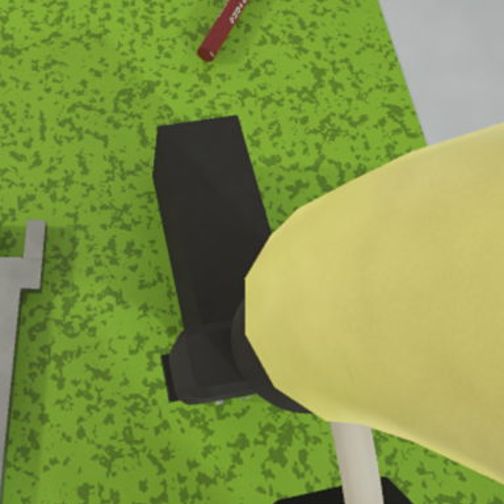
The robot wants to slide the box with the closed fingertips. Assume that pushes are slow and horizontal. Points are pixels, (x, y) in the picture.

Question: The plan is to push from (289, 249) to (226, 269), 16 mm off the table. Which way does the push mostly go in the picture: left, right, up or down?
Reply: left

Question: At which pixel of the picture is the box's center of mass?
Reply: (213, 238)

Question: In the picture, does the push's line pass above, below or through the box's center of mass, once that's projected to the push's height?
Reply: Below it

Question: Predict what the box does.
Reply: It slides, and turns clockwise by about 15° (seen from above).
